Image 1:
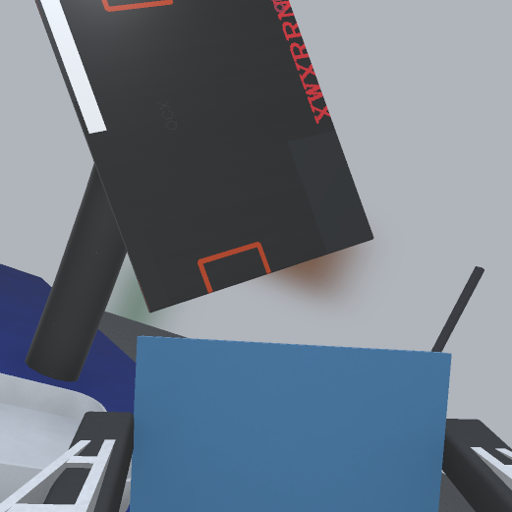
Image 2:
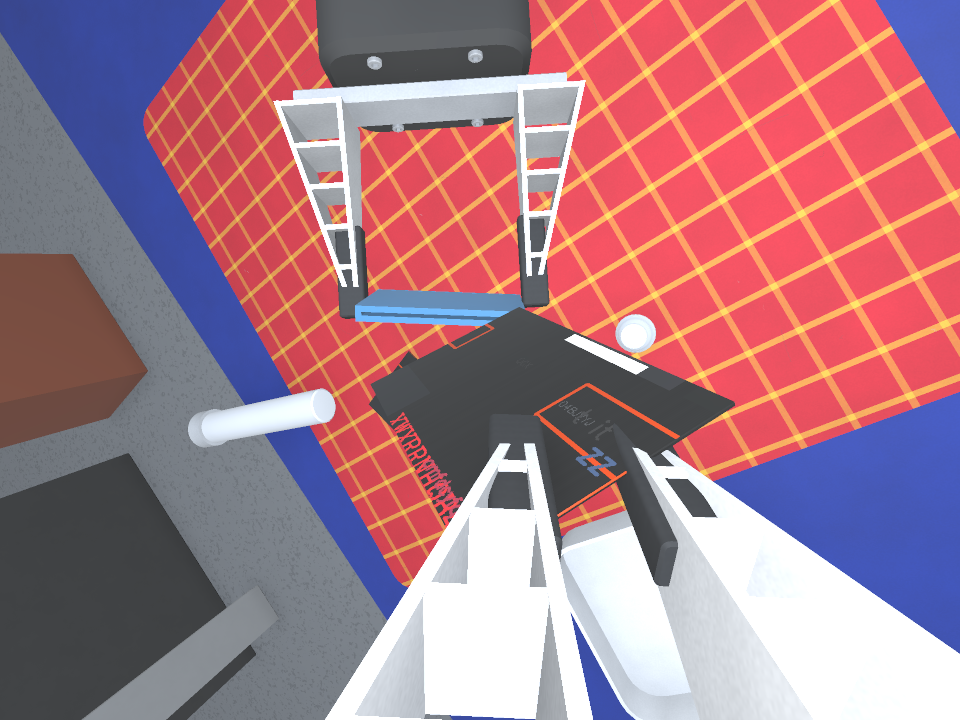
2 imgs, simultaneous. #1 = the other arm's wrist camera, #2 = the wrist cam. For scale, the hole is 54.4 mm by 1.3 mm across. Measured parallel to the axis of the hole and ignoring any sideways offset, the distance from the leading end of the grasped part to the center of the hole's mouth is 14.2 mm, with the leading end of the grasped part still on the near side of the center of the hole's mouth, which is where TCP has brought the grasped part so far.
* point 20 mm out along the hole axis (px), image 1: (295, 240)
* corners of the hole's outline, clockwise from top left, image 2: (364, 311), (516, 317), (516, 321), (364, 315)
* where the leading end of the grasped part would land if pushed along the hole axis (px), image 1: (266, 342)
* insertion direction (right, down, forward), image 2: [0.02, -0.29, 0.96]

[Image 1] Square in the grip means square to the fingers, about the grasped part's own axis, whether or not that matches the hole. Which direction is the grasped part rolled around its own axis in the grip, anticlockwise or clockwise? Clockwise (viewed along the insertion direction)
anticlockwise

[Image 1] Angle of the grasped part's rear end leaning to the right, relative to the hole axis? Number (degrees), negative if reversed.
-23

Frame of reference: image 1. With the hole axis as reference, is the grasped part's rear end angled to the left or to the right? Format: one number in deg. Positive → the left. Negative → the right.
23
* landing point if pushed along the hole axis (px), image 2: (451, 334)
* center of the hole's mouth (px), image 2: (440, 316)
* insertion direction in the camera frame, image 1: [-0.05, 1.00, 0.06]
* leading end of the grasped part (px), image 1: (270, 273)
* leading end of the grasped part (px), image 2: (447, 345)
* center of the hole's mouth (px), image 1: (288, 344)

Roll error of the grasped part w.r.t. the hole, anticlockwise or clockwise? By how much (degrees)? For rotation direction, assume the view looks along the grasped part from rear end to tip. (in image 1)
anticlockwise, 24°
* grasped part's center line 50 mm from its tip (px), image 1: (187, 42)

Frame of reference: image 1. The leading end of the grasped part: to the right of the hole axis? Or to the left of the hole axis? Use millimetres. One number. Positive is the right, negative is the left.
-4

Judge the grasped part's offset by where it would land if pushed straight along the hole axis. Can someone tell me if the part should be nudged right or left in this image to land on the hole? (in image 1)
It should be nudged right.
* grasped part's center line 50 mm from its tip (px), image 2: (516, 402)
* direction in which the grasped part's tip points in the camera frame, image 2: [-0.37, -0.29, 0.88]

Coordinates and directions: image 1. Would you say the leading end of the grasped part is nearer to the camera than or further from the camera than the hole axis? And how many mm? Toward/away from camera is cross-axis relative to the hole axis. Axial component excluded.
further, 6 mm

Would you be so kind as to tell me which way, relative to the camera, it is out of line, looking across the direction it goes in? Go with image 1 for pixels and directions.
Away from the camera
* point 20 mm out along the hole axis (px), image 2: (433, 330)

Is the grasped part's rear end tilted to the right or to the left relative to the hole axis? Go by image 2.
right

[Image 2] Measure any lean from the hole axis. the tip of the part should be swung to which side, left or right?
right

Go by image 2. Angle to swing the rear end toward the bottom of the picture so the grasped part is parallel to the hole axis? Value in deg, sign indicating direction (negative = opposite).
-1
